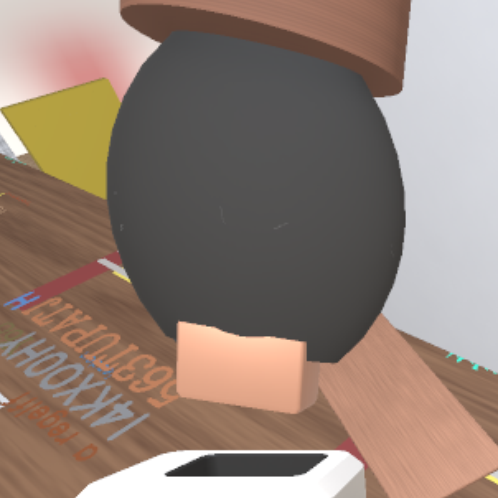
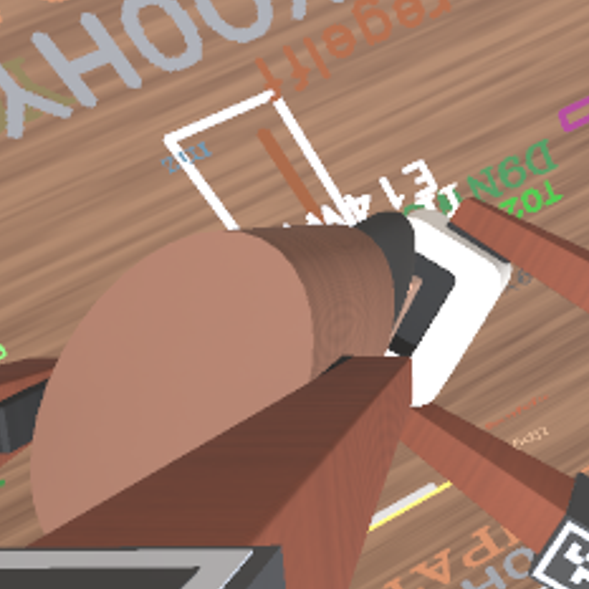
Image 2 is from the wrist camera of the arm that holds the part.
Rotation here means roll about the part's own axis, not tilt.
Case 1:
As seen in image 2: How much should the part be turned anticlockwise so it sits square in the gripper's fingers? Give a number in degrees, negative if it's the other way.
28.1
